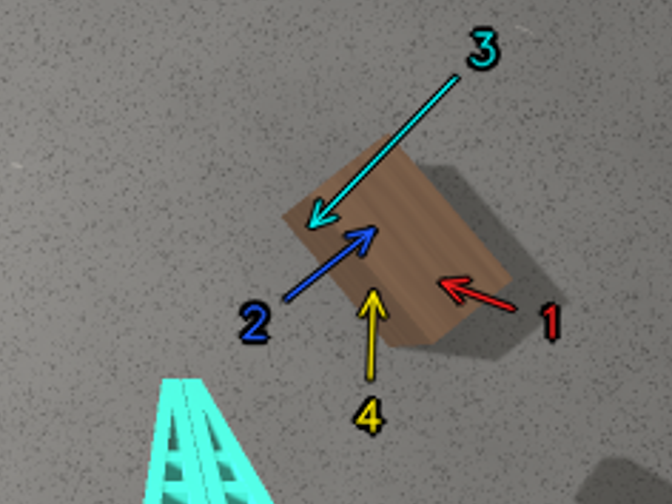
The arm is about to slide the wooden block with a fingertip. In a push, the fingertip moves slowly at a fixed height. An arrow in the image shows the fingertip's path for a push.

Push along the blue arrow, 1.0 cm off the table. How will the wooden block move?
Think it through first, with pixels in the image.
The push goes from (286, 298) to (372, 230).
In the image, it goes mostly right.
The center of mass is at (388, 245). Projected to the push's height, it's at (379, 249).
The push's line passes above the center of mass.
Pushing right, above the center of mass, turns it clockwise.
Answer: It slides, and turns clockwise by about 20° (seen from above).
